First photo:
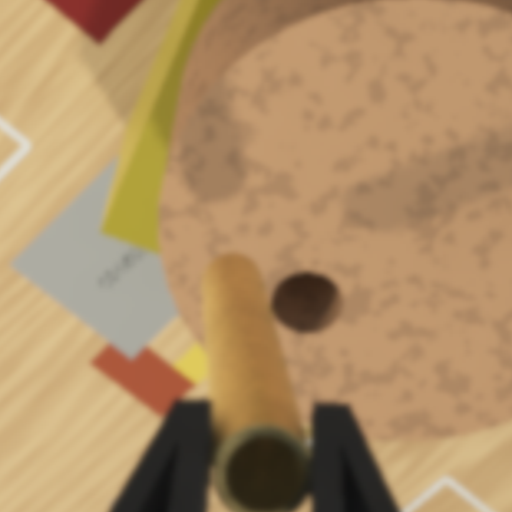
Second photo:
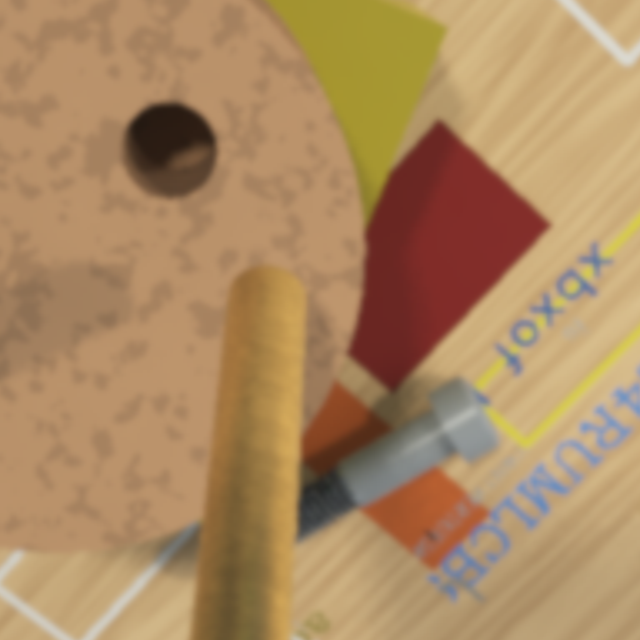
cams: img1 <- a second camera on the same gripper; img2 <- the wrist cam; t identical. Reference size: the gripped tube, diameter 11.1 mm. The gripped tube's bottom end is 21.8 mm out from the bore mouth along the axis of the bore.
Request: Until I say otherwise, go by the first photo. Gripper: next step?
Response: Tilt the gripped tube's back end 3.6° left and 20.4° away from the camera, pivoting on its tip. Shift the gripped tube 14 mm right and 17 mm away from the camera. Then slide it straight in.

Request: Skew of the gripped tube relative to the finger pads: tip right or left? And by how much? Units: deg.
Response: Left, 4.2°
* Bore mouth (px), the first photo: (306, 302)
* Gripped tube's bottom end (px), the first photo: (232, 283)
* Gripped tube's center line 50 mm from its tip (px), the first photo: (242, 345)
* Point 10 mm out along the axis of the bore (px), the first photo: (306, 330)
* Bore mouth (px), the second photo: (169, 150)
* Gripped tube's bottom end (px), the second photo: (267, 298)
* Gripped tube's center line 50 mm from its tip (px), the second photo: (247, 544)
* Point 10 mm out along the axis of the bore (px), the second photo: (167, 162)
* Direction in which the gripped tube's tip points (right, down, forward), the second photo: [0.05, -0.67, 0.74]
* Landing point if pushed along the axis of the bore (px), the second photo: (263, 263)
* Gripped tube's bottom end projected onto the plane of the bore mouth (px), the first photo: (237, 225)

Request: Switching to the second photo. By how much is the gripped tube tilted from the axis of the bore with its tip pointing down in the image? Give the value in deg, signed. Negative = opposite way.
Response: -20.3

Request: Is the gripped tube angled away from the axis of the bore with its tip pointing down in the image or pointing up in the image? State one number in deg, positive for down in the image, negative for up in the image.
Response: -20.3

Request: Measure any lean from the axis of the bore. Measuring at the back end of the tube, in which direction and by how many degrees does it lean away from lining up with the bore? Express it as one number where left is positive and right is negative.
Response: +3.9°

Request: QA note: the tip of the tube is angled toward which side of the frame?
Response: Right
